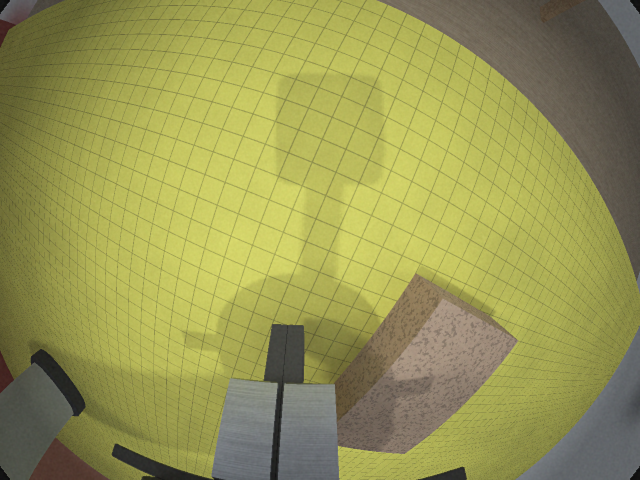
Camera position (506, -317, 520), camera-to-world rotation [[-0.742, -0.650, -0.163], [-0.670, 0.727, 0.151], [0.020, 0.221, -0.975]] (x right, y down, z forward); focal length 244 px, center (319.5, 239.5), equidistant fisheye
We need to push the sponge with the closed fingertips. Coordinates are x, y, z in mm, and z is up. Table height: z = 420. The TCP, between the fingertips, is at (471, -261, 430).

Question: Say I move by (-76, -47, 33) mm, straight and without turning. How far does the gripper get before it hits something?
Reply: About 24 mm

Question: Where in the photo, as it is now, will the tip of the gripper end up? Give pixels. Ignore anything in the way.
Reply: (490, 389)

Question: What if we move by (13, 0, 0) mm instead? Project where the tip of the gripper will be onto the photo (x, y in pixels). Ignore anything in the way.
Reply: (267, 321)

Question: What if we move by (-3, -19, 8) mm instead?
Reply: (323, 324)

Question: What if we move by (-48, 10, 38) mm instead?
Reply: (357, 453)

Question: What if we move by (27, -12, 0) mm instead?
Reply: (256, 281)

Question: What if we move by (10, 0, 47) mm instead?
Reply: (249, 410)
